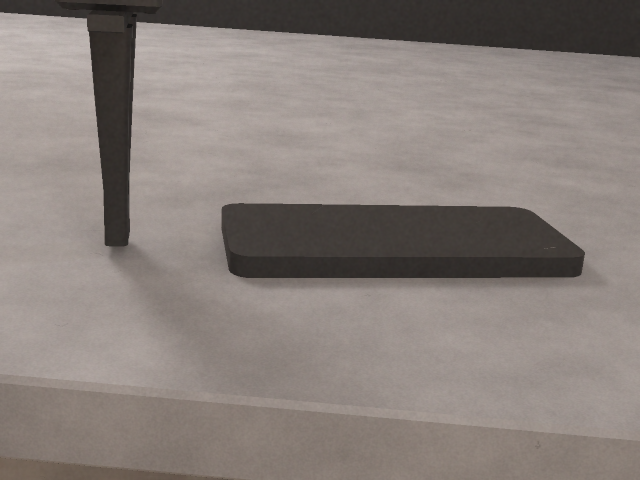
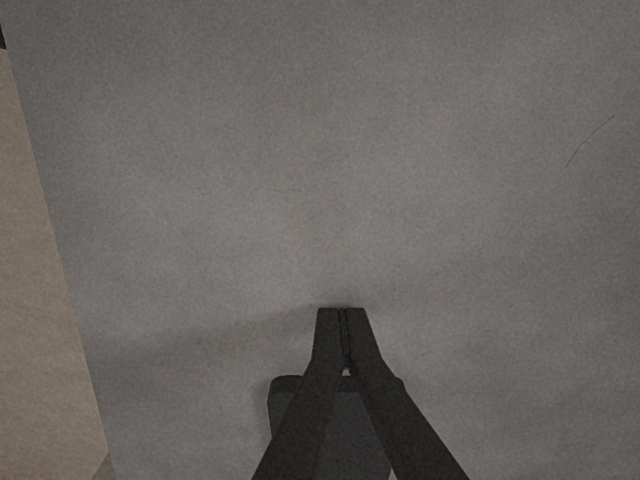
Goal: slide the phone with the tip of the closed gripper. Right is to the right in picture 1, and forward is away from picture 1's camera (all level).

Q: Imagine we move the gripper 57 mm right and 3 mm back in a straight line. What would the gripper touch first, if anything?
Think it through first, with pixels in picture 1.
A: Path of the gripper's tip: [117, 238] to [246, 247]
Height above the table: 4 mm to 4 mm
After 43 mm, a finger hits the phone at [225, 227].
Answer: The phone
